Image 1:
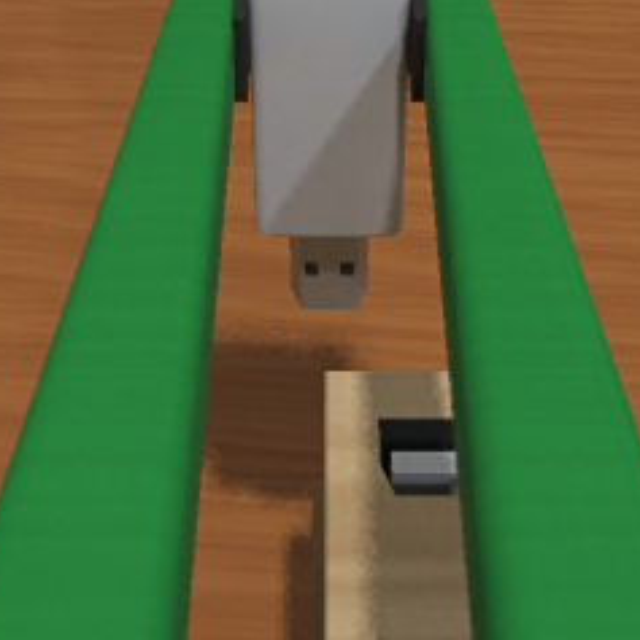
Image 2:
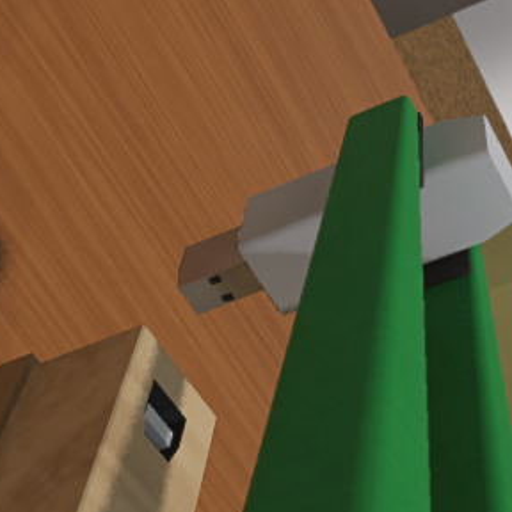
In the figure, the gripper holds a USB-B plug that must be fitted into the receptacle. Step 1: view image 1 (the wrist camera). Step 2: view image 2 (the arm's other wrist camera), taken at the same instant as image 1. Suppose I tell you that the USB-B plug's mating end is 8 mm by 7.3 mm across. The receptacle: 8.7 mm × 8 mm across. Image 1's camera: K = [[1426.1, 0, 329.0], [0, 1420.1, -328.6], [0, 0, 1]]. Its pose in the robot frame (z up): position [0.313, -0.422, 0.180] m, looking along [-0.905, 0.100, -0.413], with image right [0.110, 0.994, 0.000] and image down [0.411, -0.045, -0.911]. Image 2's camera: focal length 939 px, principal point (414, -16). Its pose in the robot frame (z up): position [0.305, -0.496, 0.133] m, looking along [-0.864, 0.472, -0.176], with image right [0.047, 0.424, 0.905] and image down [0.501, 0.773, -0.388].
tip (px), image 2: (192, 284)
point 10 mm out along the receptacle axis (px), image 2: (227, 400)
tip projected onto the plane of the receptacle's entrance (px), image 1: (329, 325)
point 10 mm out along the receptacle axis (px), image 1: (428, 382)
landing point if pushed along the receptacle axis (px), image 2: (155, 298)

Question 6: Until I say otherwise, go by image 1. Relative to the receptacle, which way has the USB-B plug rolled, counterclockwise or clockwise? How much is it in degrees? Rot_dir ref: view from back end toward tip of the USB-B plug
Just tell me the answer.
0 degrees
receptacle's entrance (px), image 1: (425, 456)
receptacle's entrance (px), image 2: (163, 423)
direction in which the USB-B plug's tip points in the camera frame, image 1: [0.00, 0.91, 0.41]
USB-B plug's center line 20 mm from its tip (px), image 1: (329, 131)
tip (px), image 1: (329, 281)

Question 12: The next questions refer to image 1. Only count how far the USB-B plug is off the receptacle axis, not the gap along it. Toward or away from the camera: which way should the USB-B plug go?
Toward the camera
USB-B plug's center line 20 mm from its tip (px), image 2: (312, 237)
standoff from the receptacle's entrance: 0.62 cm

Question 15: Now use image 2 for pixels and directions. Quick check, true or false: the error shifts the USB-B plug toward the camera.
False

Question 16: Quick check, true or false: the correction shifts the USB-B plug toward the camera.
True
